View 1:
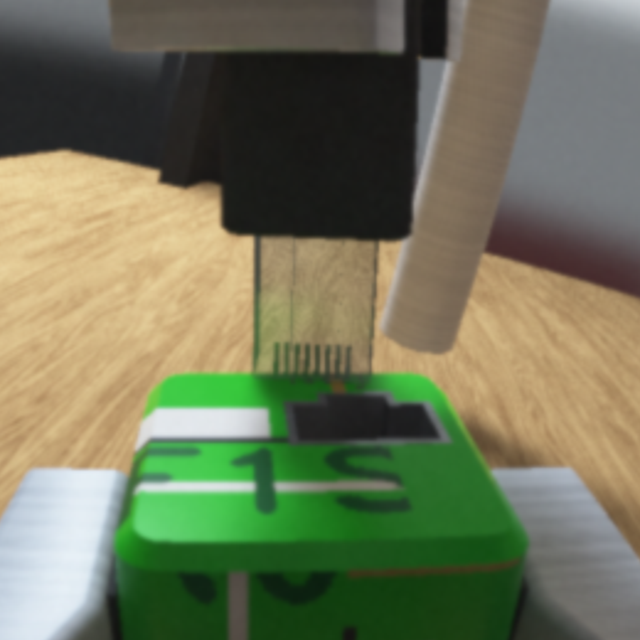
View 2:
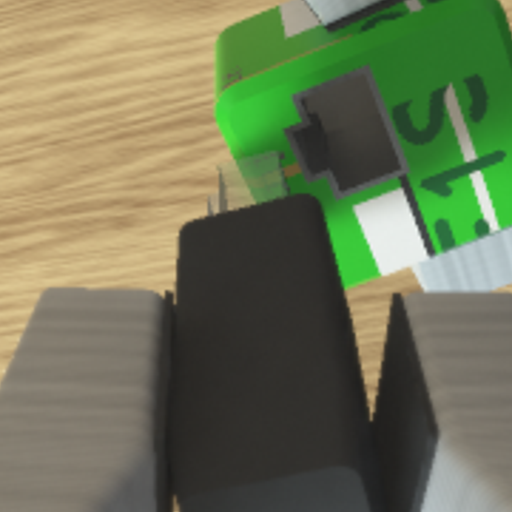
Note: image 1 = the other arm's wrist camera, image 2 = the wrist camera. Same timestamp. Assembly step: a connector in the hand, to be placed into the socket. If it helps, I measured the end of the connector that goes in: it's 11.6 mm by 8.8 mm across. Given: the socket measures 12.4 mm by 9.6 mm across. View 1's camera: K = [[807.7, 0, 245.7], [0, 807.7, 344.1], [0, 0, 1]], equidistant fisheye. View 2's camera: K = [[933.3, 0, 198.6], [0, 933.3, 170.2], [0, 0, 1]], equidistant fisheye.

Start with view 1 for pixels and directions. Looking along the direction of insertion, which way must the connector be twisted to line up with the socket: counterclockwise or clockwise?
counterclockwise
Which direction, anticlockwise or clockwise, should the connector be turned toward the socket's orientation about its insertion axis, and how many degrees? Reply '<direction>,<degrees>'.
anticlockwise,8
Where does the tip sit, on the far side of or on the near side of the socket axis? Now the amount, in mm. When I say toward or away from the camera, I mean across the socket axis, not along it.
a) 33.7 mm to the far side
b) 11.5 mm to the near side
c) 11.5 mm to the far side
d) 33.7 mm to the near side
c
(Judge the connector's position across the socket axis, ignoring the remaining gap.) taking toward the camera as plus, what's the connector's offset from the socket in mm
-11.5 mm
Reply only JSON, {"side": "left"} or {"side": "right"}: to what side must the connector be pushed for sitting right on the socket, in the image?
{"side": "right"}
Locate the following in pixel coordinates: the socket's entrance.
[364, 422]
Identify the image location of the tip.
[312, 370]
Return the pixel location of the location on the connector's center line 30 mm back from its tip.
[321, 68]
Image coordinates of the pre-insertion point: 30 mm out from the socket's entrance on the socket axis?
[381, 73]
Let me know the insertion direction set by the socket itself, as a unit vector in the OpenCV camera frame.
[-0.01, 0.94, 0.34]
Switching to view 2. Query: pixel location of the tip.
[261, 200]
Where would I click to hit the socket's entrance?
[352, 134]
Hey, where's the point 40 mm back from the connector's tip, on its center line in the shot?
[283, 463]
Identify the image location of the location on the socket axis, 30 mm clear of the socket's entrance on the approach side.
[400, 298]
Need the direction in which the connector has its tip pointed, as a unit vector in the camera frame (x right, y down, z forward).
[0.01, -0.47, 0.88]
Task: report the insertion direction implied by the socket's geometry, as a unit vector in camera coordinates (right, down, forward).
[0.01, -0.47, 0.88]
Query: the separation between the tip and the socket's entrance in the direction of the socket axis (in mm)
0.2 mm
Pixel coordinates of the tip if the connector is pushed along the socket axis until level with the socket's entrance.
[261, 200]
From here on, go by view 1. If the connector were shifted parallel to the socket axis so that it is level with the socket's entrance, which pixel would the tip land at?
[312, 371]
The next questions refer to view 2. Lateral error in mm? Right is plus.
-11.1 mm
